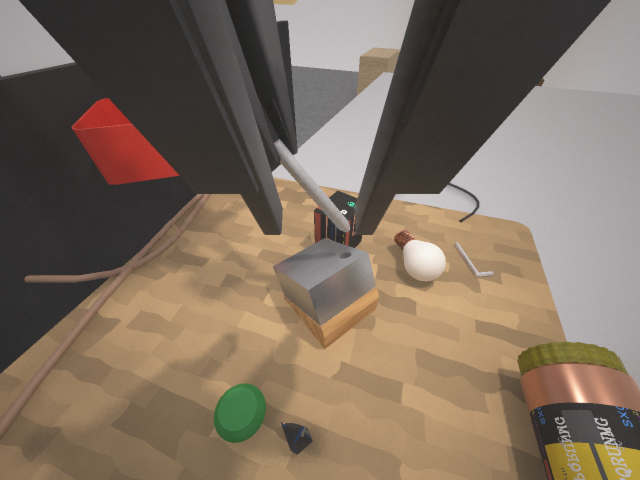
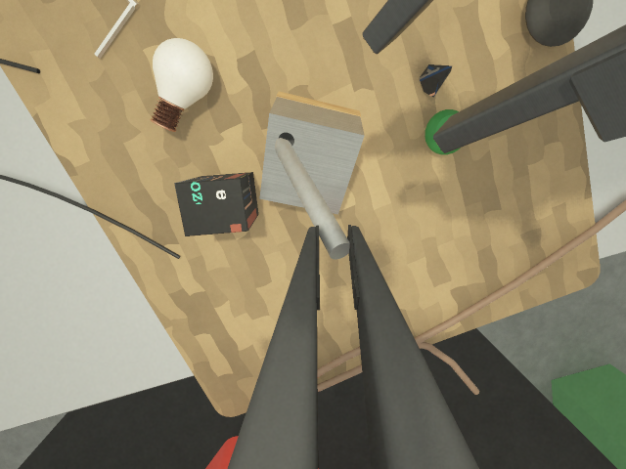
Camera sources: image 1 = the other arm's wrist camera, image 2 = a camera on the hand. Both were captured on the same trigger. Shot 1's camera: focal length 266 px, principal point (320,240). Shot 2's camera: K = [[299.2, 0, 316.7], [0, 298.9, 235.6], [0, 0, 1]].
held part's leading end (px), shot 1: (347,229)
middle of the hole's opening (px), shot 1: (345,255)
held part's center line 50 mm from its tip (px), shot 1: (303,178)
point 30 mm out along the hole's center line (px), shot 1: (335,220)
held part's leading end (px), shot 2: (279,141)
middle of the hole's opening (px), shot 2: (286,140)
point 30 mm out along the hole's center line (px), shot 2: (279,163)
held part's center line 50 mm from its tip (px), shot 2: (314,203)
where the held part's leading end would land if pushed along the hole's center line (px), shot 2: (284,125)
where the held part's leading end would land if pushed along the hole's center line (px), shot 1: (354,256)

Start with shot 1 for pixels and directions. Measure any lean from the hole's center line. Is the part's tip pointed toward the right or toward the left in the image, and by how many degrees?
Toward the right, 22.3°

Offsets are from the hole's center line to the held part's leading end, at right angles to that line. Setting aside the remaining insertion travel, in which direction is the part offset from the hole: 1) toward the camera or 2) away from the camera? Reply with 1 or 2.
1

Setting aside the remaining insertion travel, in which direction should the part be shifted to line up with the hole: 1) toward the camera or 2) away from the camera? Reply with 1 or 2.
2

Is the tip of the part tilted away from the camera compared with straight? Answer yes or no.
yes

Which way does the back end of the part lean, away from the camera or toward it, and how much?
Toward the camera, 11.4 degrees.

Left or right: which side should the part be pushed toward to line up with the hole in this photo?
left
